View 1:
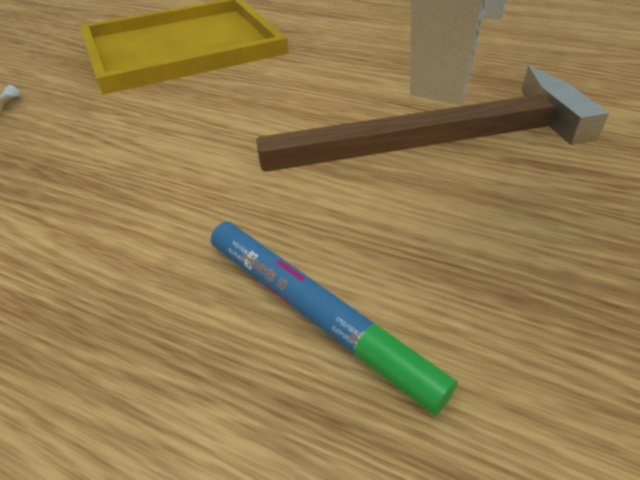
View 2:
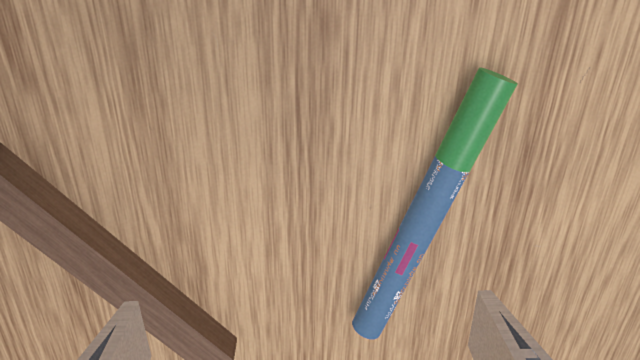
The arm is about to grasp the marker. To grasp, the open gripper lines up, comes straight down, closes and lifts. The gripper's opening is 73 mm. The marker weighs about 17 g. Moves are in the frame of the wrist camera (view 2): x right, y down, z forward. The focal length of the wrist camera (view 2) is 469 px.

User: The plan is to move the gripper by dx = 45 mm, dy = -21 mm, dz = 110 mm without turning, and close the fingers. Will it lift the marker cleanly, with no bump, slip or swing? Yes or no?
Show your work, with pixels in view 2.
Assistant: Open fingertips: (334, 207) and (493, 202)
Their height above the table: 5 mm
Way in: clear.
The fingers overlap it by 11 mm from their tips.
Width at the pads: 21 mm
Once gripped, the pads press on it head-on.
Weight: about 17 g
Center of mass: (423, 218), 6 mm horizontally from the middle of where it's gripped
The pads can hold that.
Answer: Yes
